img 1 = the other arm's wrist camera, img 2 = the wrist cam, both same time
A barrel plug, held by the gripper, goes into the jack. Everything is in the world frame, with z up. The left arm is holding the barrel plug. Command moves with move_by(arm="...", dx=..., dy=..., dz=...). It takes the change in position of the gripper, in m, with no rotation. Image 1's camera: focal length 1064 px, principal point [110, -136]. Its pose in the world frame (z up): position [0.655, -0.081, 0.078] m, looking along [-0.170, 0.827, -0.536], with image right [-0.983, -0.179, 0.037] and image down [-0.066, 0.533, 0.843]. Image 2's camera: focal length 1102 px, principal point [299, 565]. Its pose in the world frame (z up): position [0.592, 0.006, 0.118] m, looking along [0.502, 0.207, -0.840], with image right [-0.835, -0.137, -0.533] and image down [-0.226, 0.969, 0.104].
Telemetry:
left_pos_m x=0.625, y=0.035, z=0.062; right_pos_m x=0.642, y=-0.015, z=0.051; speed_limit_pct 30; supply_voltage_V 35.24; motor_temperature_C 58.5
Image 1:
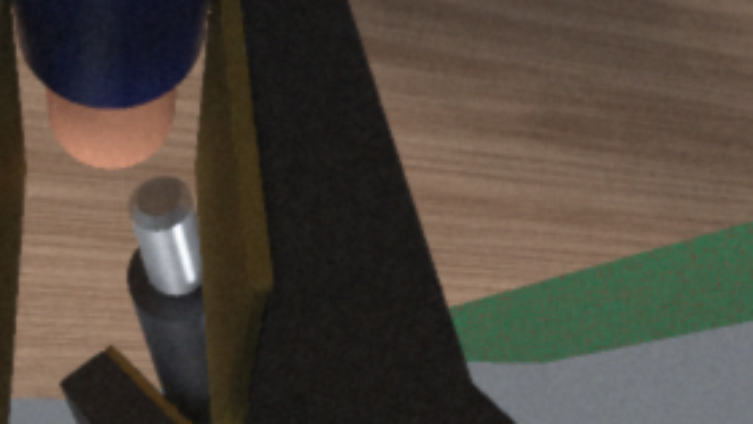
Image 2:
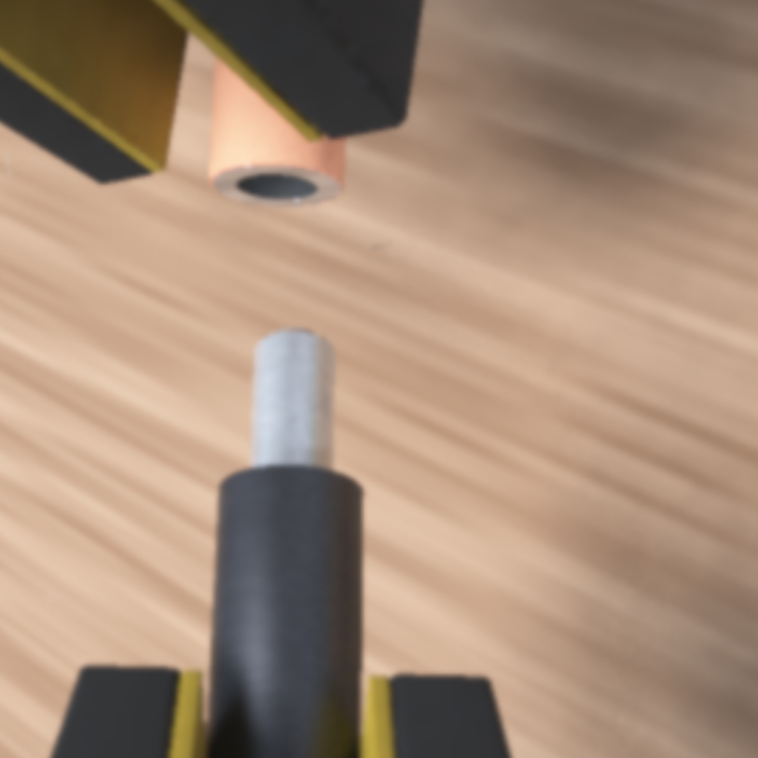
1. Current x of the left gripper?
0.625 m
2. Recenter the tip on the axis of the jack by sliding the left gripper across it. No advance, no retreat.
move_by(arm="left", dx=0.004, dy=0.001, dz=-0.002)
